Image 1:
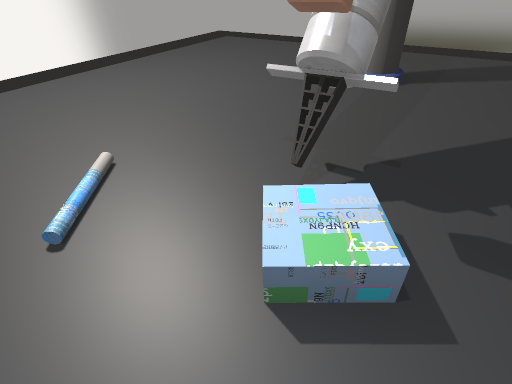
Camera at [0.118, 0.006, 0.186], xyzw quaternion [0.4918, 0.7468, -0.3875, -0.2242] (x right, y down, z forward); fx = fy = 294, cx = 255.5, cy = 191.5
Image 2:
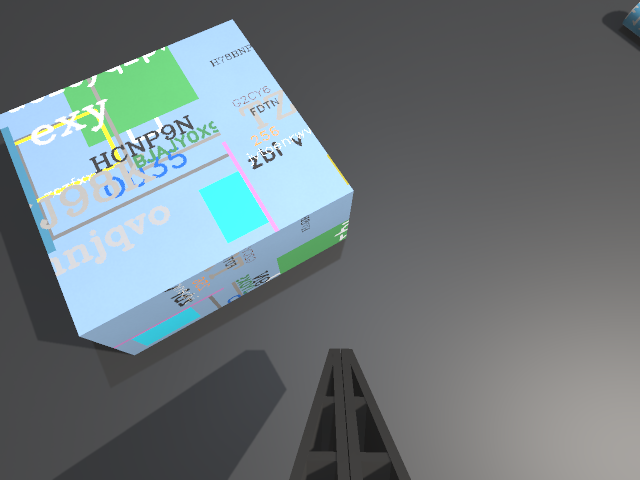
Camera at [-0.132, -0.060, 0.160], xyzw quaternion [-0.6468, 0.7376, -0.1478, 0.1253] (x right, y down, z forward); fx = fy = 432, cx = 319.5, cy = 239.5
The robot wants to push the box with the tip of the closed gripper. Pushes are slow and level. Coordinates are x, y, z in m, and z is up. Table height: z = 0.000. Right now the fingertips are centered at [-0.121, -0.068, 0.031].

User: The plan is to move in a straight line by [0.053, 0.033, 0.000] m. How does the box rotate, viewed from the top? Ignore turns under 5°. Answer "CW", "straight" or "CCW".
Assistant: straight

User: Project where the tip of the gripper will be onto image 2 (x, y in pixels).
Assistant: [217, 219]

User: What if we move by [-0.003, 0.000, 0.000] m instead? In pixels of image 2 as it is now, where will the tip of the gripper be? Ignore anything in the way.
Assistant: [341, 383]

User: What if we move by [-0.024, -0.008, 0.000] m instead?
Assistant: [382, 459]
